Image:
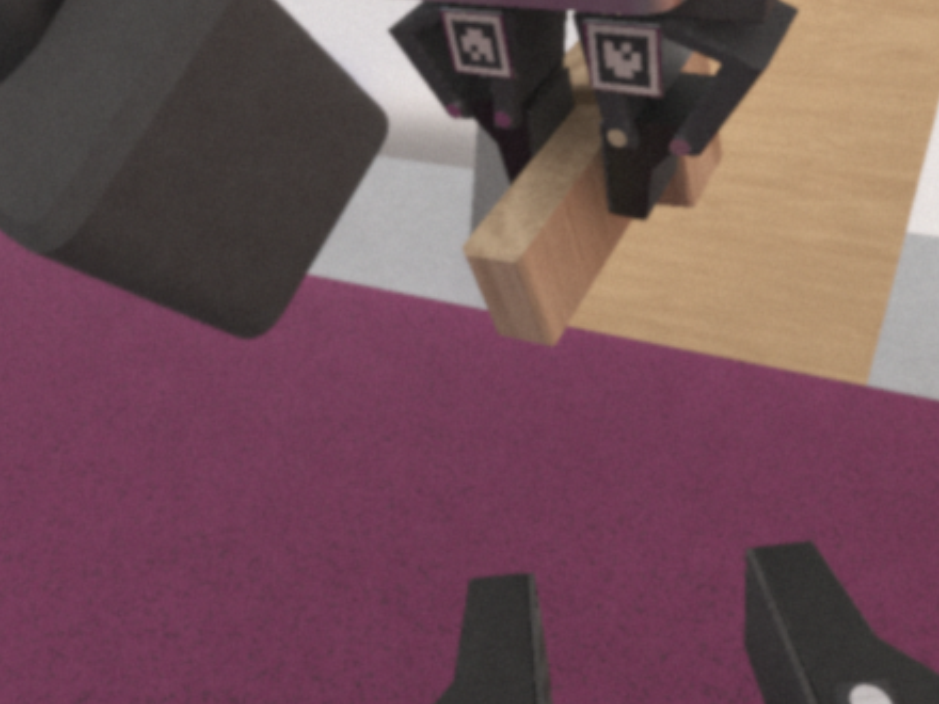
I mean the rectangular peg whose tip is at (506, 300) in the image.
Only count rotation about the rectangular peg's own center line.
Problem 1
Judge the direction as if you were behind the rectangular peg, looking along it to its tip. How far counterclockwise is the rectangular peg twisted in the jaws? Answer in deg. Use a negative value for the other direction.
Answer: -8
